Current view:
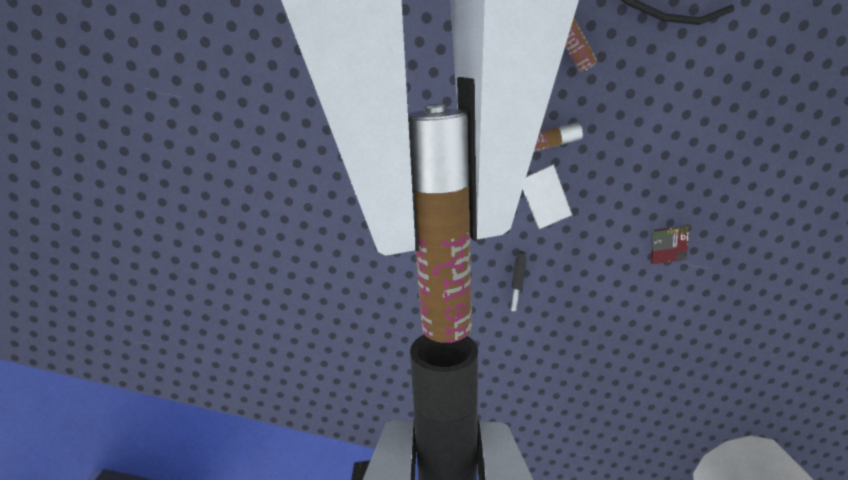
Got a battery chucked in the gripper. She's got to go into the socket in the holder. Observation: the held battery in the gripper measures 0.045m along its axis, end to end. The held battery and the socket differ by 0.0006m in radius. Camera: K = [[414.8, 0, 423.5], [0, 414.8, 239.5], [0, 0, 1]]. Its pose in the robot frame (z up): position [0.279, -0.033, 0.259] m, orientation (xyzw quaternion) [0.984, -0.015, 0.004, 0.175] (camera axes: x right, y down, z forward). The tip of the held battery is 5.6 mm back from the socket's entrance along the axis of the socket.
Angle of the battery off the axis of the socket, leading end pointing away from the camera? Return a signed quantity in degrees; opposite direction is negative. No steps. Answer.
3

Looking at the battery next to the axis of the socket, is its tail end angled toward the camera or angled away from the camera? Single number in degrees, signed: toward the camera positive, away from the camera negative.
3

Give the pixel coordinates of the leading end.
(446, 328)

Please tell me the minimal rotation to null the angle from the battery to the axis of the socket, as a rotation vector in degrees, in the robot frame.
[-3, 0, -2]

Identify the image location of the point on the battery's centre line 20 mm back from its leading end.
(442, 242)

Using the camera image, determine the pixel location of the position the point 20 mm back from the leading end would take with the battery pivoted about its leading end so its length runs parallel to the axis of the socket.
(444, 240)

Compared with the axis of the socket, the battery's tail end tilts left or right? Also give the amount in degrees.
1° left

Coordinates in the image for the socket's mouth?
(443, 349)

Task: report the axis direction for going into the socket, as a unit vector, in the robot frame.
[0.01, -1.00, -0.02]

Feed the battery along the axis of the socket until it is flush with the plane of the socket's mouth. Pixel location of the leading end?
(447, 350)

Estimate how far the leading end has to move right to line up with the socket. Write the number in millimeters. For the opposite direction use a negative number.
-0.7

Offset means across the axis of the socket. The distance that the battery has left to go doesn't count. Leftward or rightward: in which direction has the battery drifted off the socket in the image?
Rightward

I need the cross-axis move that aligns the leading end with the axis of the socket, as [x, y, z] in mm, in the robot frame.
[-0.7, 0.0, -0.3]

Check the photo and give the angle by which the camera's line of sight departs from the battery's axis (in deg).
53

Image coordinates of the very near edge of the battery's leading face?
(447, 343)
